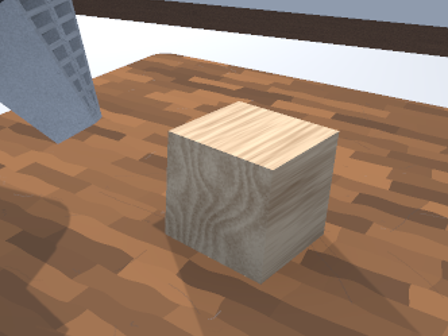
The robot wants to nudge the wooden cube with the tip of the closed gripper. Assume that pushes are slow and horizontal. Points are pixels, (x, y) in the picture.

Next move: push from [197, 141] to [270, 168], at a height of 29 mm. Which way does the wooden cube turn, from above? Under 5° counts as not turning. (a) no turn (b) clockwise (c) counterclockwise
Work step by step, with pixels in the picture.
In the picture, it goes mostly right.
The center of mass is at [248, 184].
The push's line passes above the center of mass.
Pushing right, above the center of mass, turns it clockwise.
Answer: b
